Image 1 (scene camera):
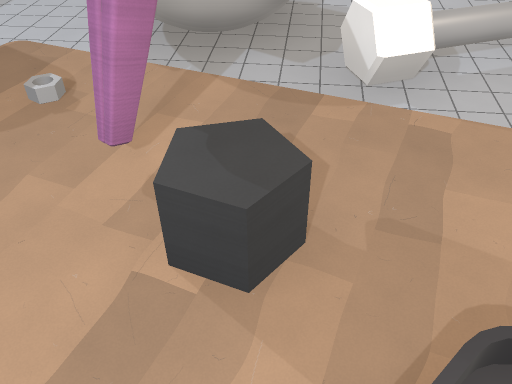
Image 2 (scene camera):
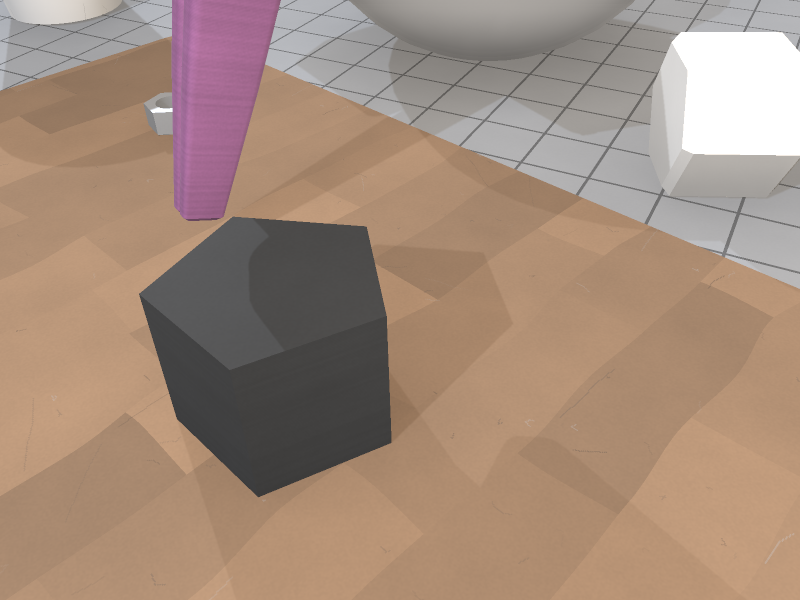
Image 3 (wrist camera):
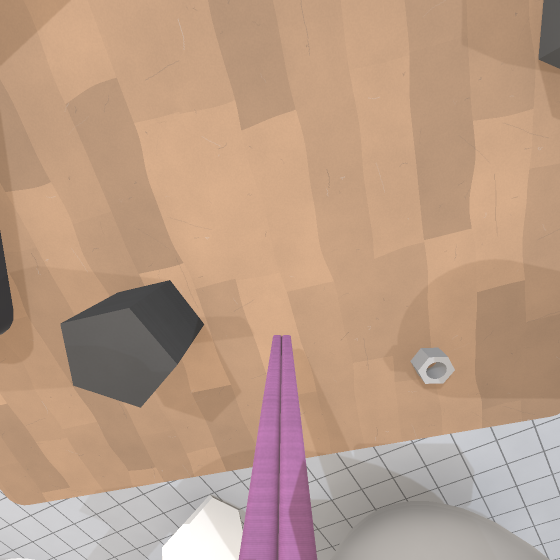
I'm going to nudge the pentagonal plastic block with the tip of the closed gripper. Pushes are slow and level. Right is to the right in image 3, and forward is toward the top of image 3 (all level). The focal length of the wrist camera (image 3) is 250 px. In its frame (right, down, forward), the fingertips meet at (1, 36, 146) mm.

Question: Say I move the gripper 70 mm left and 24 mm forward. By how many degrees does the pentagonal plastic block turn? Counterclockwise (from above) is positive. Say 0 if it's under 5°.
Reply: 18

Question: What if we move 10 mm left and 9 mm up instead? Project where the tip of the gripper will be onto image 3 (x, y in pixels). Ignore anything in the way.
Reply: (263, 350)

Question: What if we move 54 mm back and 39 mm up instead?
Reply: (280, 477)

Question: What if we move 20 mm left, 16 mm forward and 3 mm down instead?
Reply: (247, 313)
